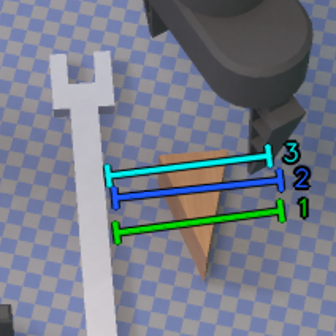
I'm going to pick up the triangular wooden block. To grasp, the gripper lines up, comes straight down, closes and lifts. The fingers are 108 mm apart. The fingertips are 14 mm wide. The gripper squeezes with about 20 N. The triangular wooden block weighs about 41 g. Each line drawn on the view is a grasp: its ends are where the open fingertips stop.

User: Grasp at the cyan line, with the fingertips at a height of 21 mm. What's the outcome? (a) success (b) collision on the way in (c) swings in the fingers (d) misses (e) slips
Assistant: a
